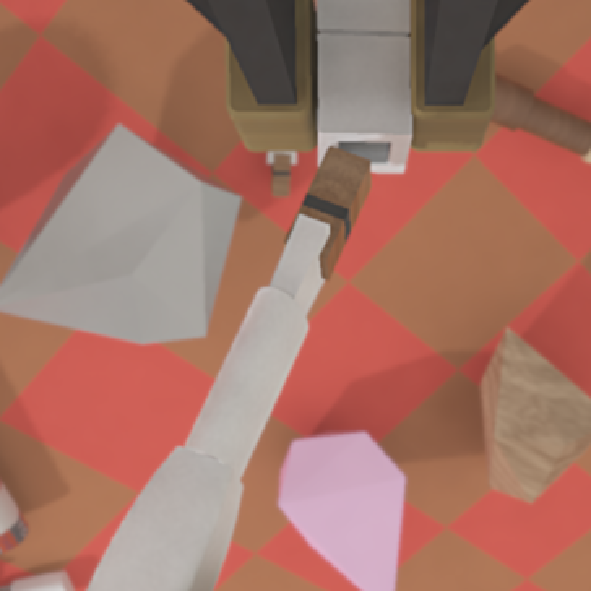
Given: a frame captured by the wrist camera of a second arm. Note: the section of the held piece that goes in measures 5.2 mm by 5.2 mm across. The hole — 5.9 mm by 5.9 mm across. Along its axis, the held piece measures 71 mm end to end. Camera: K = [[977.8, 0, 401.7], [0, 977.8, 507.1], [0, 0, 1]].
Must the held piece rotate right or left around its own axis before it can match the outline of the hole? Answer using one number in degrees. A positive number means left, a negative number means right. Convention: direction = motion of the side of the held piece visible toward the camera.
-5.7
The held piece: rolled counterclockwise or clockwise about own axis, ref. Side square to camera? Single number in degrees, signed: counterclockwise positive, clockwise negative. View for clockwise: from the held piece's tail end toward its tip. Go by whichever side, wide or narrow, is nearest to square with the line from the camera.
15.2
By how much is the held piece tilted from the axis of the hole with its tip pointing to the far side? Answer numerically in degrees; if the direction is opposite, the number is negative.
9.7
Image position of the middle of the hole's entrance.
(363, 153)
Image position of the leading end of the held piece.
(351, 165)
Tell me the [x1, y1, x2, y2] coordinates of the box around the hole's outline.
[337, 141, 391, 165]
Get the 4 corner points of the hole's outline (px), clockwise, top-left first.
(338, 141), (391, 143), (387, 165), (337, 164)
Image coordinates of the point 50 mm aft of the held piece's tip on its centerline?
(168, 559)
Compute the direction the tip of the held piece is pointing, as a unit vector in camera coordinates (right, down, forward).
[0.37, -0.90, 0.23]
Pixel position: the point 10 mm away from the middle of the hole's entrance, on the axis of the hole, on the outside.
(364, 238)
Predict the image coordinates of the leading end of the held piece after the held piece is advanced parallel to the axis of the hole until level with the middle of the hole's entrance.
(351, 153)
